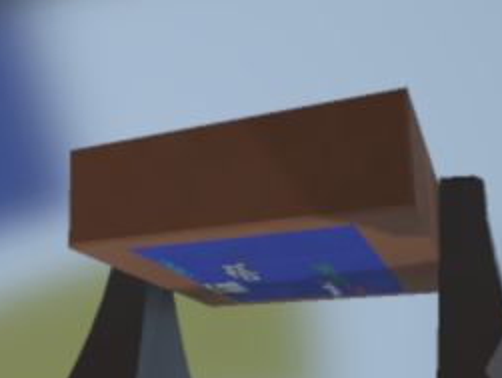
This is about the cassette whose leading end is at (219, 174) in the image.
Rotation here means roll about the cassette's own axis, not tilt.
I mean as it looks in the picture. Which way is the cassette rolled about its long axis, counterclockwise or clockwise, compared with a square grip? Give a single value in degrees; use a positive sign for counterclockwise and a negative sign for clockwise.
5
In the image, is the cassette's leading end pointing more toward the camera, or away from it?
Toward
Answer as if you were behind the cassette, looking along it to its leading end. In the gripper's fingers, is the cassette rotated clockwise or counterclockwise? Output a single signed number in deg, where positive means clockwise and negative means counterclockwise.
5
